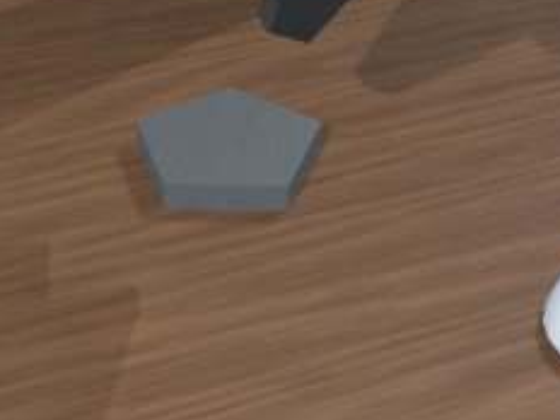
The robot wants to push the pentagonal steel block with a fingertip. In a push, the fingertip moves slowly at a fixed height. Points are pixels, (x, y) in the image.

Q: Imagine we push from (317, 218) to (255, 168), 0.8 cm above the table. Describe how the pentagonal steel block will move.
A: It slides along with almost no turn.

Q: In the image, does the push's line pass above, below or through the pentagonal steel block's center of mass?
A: Through it
